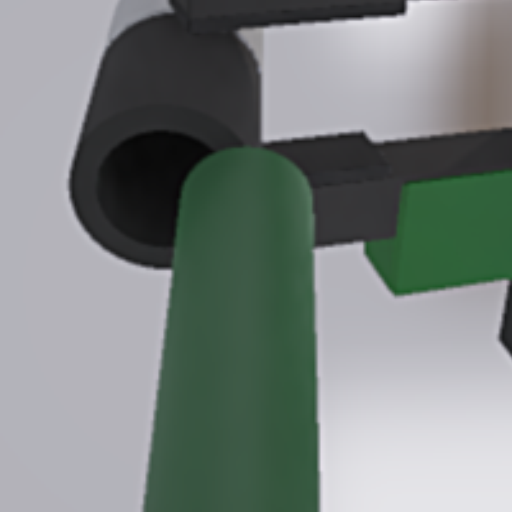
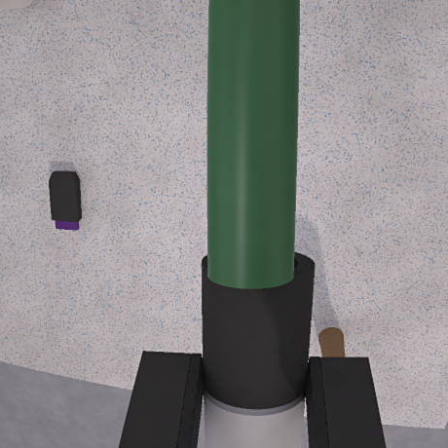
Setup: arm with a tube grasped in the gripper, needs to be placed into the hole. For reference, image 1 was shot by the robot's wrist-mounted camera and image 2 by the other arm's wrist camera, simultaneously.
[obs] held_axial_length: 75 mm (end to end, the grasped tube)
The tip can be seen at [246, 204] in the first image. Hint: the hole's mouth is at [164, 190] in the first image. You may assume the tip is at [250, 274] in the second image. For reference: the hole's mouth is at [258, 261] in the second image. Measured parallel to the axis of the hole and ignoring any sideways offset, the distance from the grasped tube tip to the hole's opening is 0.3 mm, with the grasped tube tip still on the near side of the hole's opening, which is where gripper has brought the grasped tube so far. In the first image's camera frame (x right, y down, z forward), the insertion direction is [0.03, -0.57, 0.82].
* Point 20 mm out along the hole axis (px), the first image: [151, 281]
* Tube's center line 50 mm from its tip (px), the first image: [233, 486]
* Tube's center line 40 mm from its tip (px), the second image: [253, 60]
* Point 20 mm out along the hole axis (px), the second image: [261, 166]
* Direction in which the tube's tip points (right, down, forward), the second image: [-0.02, 0.96, 0.28]
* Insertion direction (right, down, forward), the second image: [-0.03, 0.96, 0.28]
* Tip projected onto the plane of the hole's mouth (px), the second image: [250, 276]
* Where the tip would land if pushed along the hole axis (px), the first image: [246, 202]
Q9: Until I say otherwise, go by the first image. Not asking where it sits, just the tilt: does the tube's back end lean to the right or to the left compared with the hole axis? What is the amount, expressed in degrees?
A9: 0°
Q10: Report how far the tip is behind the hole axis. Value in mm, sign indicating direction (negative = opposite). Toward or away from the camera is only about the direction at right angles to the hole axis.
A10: 0.7
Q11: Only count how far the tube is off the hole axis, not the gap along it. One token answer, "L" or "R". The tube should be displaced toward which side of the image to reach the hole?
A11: L
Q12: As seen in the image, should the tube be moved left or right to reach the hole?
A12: Left
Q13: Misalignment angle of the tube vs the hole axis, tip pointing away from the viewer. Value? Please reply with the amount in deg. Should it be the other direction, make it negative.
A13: -1
